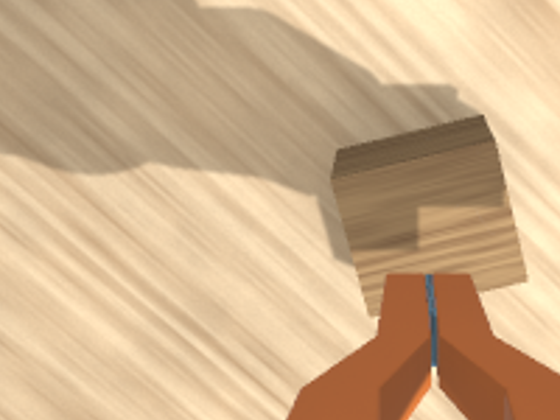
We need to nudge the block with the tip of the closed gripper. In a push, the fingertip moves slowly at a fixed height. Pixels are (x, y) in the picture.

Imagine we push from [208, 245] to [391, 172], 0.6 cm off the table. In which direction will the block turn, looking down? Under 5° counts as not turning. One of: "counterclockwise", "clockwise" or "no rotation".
clockwise
